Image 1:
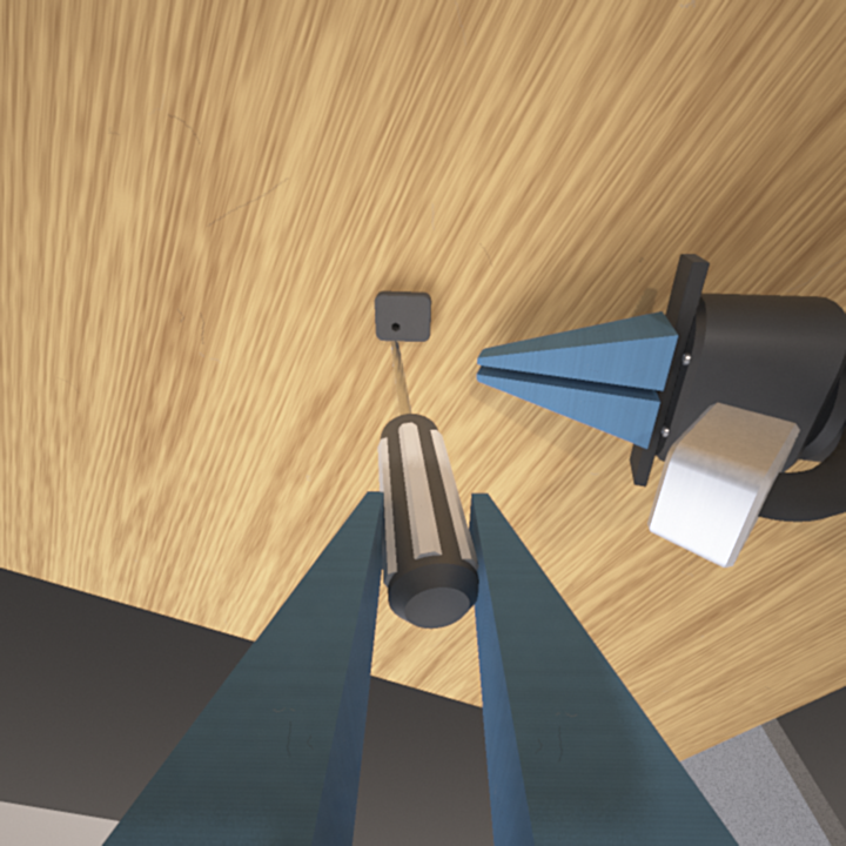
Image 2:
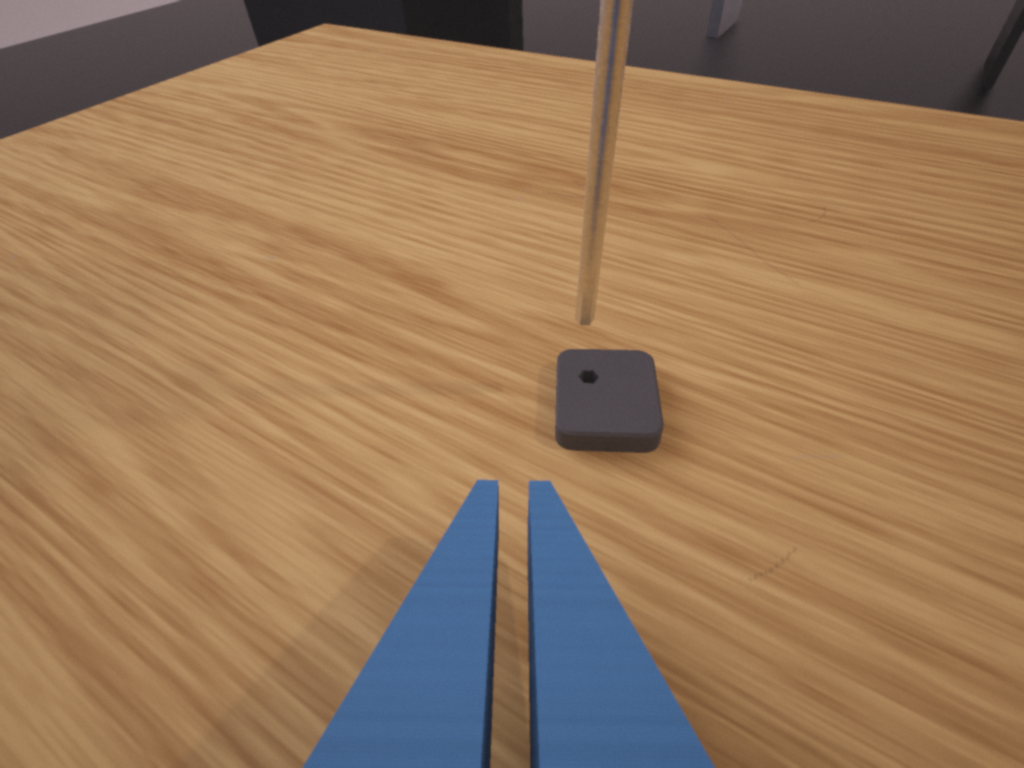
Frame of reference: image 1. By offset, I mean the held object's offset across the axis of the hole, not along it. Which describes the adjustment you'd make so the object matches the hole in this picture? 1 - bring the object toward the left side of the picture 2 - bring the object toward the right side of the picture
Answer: 1
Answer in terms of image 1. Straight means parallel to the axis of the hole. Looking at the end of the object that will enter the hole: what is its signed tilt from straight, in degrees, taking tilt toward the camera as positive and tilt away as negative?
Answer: -2.5°
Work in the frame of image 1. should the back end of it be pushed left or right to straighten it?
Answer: left
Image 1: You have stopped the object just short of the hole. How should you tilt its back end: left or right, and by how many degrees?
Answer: Left, 7.3°
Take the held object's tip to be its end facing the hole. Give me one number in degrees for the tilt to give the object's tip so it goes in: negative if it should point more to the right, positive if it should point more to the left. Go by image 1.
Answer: -7.3°
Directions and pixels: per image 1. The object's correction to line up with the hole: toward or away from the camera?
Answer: Toward
